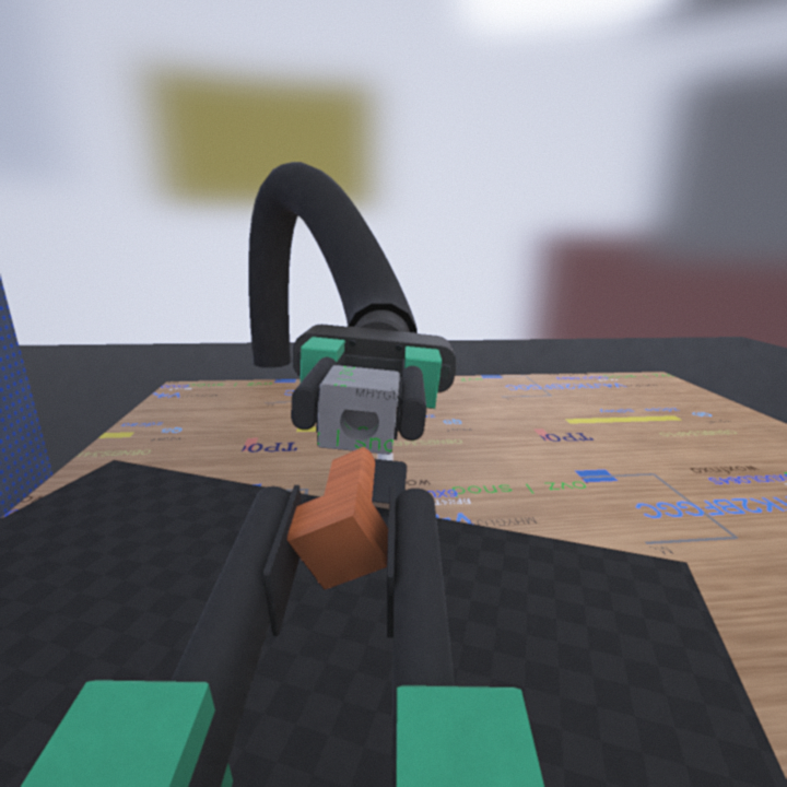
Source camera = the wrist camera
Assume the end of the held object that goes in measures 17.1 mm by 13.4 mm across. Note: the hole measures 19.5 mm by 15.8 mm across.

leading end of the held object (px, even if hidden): (353, 462)
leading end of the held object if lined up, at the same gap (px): (348, 461)
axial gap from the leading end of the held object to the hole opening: 44 mm
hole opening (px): (359, 422)
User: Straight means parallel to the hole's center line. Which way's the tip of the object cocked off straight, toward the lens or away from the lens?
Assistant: Toward
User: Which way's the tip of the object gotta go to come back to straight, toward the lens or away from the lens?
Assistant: Away
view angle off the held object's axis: 34 degrees
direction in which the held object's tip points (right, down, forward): [0.01, -0.42, 0.91]
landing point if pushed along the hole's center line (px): (364, 423)
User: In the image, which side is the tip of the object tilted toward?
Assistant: Left
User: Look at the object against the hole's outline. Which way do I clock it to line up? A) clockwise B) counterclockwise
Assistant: A
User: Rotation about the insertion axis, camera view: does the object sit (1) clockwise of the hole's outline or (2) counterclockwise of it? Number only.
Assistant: 2
